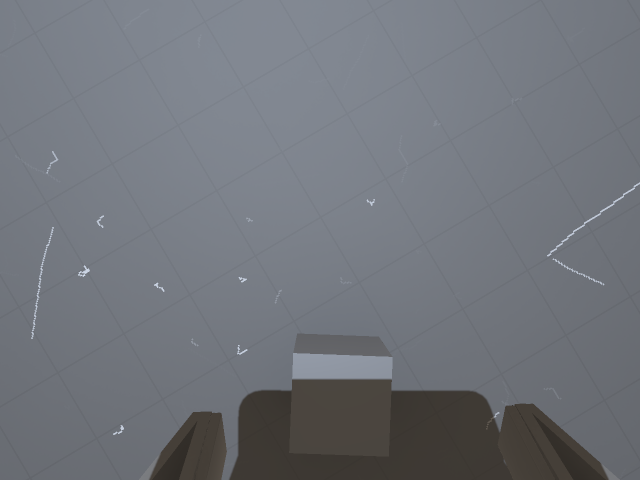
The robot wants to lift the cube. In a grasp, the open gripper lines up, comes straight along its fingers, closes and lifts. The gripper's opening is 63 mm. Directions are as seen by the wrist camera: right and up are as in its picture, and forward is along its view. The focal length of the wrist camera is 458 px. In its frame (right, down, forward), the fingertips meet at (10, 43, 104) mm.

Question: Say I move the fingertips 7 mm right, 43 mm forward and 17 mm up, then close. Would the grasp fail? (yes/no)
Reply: yes

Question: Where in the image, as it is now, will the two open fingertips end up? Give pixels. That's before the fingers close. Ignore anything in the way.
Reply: (274, 323) and (470, 319)

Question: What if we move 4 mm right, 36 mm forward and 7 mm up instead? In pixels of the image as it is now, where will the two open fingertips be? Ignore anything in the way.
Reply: (262, 359) and (467, 354)

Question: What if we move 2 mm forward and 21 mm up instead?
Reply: (226, 339) and (497, 332)
